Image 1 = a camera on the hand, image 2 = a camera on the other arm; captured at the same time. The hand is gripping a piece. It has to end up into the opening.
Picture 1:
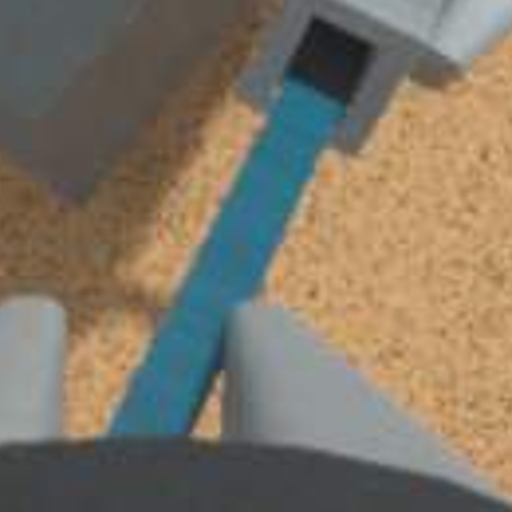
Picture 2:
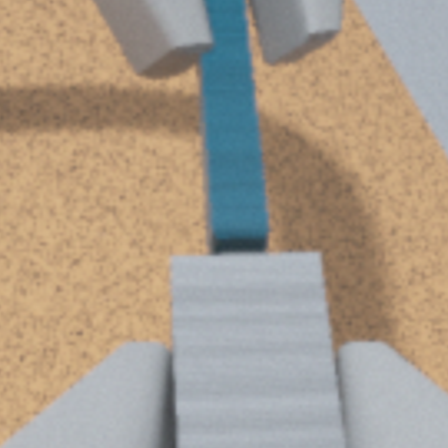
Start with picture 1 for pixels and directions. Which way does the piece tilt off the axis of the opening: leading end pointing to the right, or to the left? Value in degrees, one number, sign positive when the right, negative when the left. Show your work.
Leading end at (297, 123)
30 mm back along its center line: (206, 311)
If it were straight, that would be at (206, 311)
The difference has a component of 0.2 px to the left
At about 9.71 px/mm, that's 0.2 / 9.71 = 0.0 mm
Its rear end leans asin(0.0 / 30) = 0° that way
Final answer: 0
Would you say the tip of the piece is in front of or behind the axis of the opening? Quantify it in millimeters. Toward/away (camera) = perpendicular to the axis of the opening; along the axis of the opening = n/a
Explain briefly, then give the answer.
Picture 1: leading end at (297, 123), opening at (325, 72)
Picture 2: leading end at (238, 266), opening at (240, 308)
Let g be the gap along the axis, d the offset away from picture 1's camera, and s the offset to the right in picture 1
s ≈ -0.5 mm
In picture 1 it looks 6.8 mm out along the axis: 0.69 g + 0.73 d = 6.8
In picture 2 it looks 5.5 mm out along the axis: 0.82 g - 0.56 d + 0.07 s = 5.5
Solving: g = 8.0 mm, d = 1.8 mm
Final answer: behind, 1.8 mm
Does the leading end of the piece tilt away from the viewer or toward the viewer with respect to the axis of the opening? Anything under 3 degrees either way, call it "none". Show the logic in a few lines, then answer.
Leading end at (297, 123)
30 mm back along its center line: (206, 311)
If it were straight, that would be at (206, 311)
The difference has a component of 0.3 px toward the viewer
At about 5.68 px/mm, that's 0.3 / 5.68 = 0.1 mm
Its rear end leans asin(0.1 / 30) = 0° that way
Final answer: none
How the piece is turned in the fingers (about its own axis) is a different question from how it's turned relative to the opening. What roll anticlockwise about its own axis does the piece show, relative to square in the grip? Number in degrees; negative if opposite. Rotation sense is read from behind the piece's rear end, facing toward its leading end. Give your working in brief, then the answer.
Across its leading end, its midline runs from (274, 112) to (320, 135)
Square in the fingers, that would run from (273, 116) to (321, 130)
So it's rolled about 15° clockwise
Final answer: -15
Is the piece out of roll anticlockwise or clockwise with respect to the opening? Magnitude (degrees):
0 degrees
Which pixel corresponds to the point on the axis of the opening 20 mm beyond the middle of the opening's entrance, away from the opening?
(272, 185)
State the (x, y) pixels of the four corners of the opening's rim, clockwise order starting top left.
(313, 13), (382, 48), (337, 128), (272, 94)
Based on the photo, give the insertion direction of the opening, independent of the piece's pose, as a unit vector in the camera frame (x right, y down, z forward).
[0.37, -0.61, 0.70]
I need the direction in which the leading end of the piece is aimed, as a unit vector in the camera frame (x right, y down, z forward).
[0.37, -0.61, 0.71]
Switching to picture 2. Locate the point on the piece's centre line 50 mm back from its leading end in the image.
(218, 6)
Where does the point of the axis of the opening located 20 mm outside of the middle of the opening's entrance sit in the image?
(230, 184)
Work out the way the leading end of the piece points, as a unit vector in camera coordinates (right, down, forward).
[0.07, 0.72, -0.69]
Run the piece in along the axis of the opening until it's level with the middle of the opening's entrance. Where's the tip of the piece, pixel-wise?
(243, 317)
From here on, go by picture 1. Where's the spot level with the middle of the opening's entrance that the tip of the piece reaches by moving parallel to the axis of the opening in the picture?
(317, 81)
